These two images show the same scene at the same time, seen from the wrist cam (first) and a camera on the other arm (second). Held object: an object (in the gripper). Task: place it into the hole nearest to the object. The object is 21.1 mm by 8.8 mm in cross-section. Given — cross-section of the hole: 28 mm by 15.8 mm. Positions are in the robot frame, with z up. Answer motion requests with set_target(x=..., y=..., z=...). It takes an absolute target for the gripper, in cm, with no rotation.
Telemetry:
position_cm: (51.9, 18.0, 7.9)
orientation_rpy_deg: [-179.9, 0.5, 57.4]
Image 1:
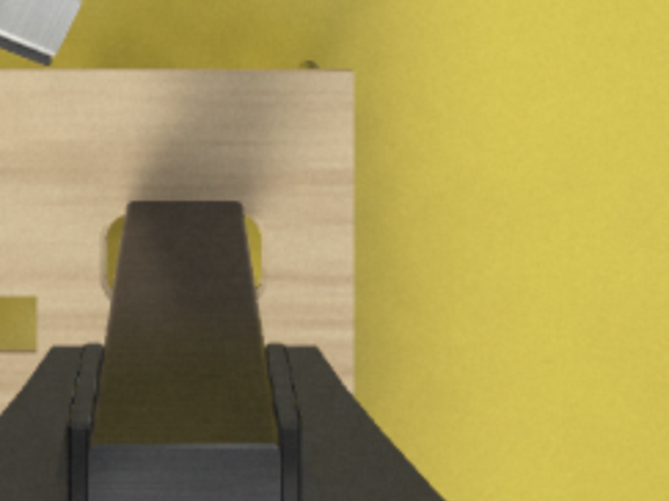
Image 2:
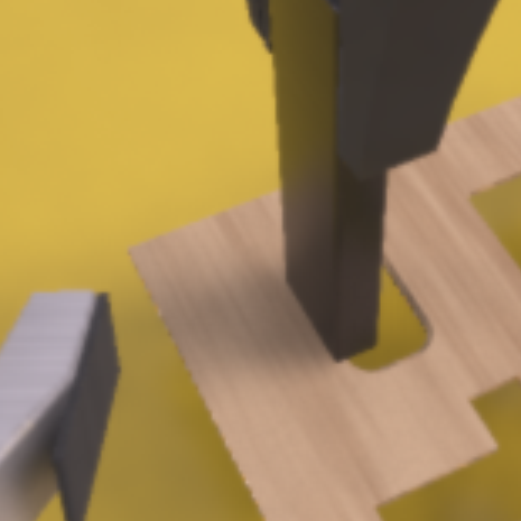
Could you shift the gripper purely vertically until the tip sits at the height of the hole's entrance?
set_target(x=51.9, y=18.0, z=7.9)
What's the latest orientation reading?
[-179.9, 0.5, 57.4]
